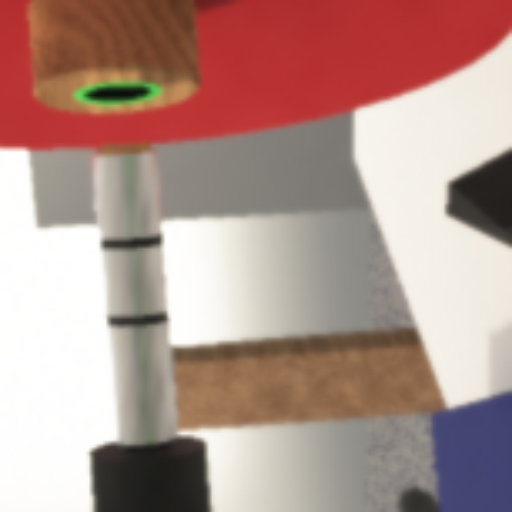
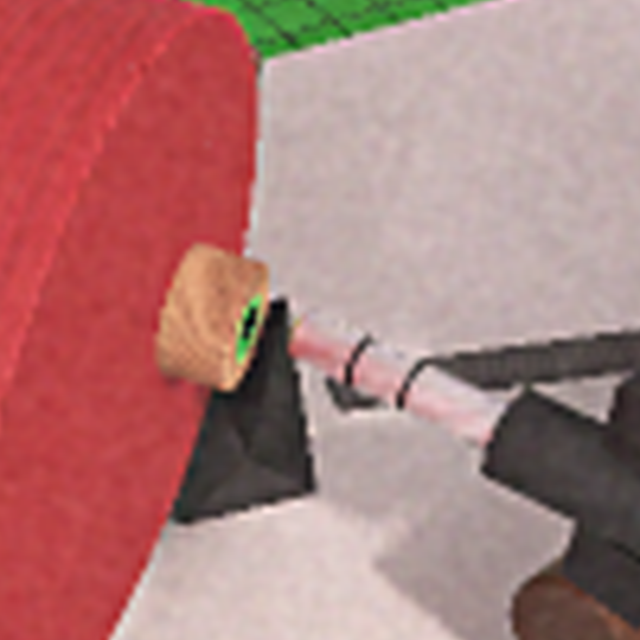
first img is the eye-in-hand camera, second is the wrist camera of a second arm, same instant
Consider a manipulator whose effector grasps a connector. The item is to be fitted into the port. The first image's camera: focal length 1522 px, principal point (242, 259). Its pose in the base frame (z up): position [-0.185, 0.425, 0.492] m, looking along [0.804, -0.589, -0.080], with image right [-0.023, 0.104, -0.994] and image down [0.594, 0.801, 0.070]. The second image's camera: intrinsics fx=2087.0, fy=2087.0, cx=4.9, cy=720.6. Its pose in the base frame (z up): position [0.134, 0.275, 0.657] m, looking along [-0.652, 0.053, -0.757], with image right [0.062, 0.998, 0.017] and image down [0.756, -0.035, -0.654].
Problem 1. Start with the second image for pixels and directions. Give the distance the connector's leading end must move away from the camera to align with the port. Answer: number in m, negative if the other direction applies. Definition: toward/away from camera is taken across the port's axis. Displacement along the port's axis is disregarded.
-0.0019
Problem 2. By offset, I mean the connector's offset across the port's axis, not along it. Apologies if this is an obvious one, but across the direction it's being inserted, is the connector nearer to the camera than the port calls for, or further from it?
further
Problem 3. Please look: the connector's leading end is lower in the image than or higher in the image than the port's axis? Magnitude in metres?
higher, 0.0013 m
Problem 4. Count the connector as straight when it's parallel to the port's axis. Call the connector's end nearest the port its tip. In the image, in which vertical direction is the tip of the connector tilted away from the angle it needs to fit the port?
Up
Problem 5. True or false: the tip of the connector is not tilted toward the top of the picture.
False
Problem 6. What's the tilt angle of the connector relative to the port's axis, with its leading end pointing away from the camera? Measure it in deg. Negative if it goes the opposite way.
+10
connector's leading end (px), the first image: (123, 144)
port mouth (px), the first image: (118, 93)
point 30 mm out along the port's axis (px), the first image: (139, 394)
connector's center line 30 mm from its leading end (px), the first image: (147, 447)
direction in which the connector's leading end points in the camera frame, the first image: [-0.07, -0.99, -0.09]
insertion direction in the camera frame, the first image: [-0.08, -0.99, 0.14]
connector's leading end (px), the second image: (297, 331)
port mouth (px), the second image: (248, 328)
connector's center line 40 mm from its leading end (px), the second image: (581, 468)
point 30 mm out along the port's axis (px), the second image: (478, 395)
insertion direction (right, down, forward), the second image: [-0.91, -0.32, 0.26]
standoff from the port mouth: 0.0057 m
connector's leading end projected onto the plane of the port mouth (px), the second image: (254, 318)
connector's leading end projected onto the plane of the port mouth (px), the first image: (119, 86)
